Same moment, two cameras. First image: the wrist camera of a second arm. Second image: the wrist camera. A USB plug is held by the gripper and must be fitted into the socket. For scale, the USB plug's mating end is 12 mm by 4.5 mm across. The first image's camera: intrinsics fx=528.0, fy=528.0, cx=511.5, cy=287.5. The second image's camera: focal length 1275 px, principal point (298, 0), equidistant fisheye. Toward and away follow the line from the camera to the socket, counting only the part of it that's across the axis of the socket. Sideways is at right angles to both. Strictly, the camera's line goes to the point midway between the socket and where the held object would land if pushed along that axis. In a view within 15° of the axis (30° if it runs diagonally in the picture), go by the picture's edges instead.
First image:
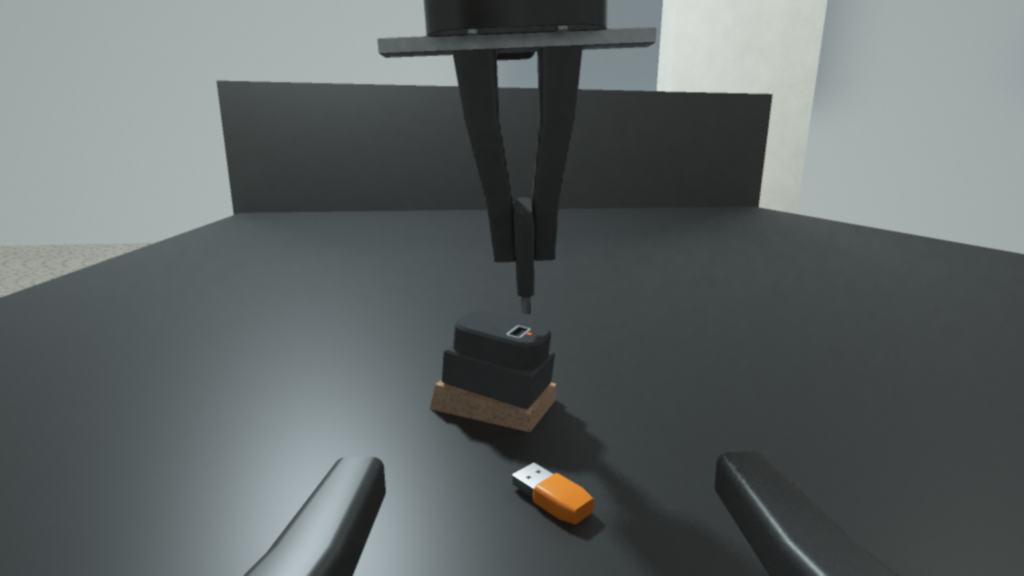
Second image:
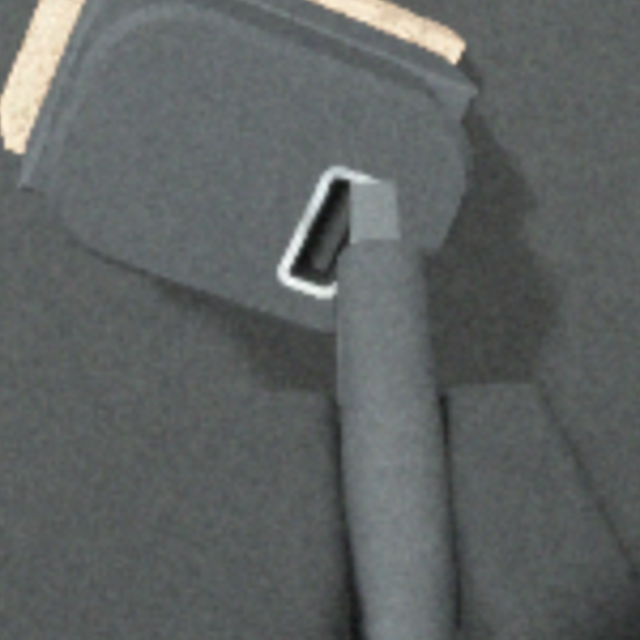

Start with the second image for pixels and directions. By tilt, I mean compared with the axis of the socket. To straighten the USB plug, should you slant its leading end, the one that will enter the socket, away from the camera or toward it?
away

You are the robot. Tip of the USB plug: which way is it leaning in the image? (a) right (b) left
a

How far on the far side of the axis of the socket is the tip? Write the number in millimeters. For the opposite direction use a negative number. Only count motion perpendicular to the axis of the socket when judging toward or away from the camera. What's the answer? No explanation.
-4

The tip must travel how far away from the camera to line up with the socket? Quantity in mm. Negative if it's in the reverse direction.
+4

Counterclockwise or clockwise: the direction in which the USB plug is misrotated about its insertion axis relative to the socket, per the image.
counterclockwise
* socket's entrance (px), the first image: (518, 331)
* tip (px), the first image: (525, 307)
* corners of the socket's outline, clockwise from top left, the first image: (508, 334), (518, 326), (528, 328), (518, 337)
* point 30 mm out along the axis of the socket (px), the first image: (525, 271)
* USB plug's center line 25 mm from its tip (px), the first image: (524, 263)
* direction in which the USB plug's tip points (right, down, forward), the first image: [0.03, 0.82, 0.57]
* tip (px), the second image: (371, 227)
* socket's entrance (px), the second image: (331, 233)
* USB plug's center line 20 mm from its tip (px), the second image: (382, 372)
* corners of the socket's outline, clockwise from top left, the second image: (334, 174), (377, 190), (329, 290), (285, 275)
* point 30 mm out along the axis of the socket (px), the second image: (386, 365)
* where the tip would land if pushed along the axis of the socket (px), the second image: (352, 188)
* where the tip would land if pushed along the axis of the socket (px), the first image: (523, 328)

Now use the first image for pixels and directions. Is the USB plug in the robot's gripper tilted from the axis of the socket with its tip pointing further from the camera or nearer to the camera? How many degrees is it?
18° further

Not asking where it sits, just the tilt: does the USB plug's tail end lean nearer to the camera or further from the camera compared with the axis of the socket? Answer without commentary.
nearer
